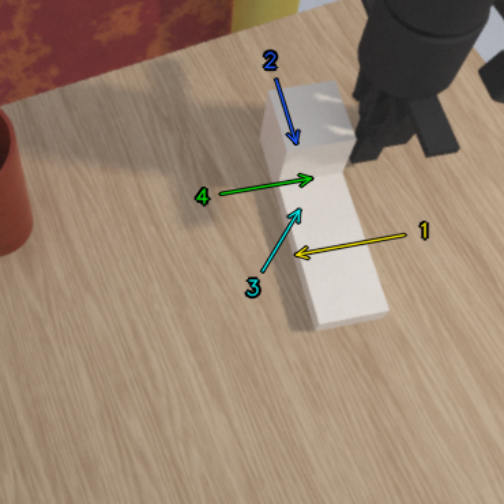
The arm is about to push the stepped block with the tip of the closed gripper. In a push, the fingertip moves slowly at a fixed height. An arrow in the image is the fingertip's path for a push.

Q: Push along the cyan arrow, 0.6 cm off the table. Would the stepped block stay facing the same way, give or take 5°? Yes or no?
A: No
